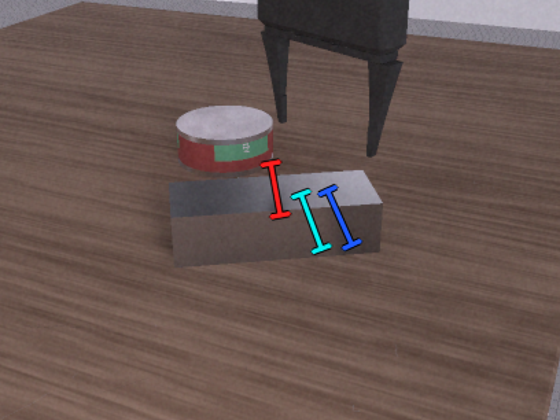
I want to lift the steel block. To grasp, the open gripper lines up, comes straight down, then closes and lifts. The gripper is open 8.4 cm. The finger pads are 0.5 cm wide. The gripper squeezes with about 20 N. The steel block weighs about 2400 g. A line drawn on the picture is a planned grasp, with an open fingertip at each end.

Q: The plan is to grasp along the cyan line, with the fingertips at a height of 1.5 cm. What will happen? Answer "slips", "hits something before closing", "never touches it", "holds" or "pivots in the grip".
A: pivots in the grip
